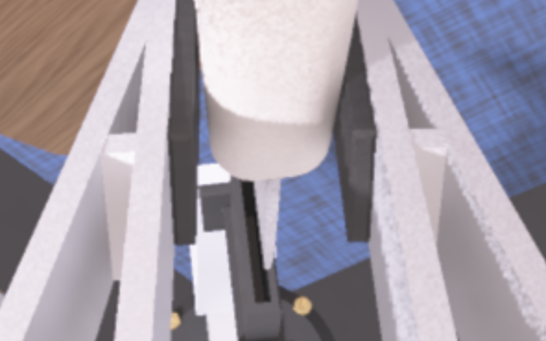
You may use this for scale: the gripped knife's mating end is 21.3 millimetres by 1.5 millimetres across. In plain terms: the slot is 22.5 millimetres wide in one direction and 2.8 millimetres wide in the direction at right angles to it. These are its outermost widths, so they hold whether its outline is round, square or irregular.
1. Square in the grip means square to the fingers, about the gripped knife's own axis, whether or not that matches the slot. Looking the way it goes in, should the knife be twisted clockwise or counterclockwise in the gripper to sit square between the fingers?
It should be twisted clockwise in the gripper.

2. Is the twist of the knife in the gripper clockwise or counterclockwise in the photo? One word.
counterclockwise
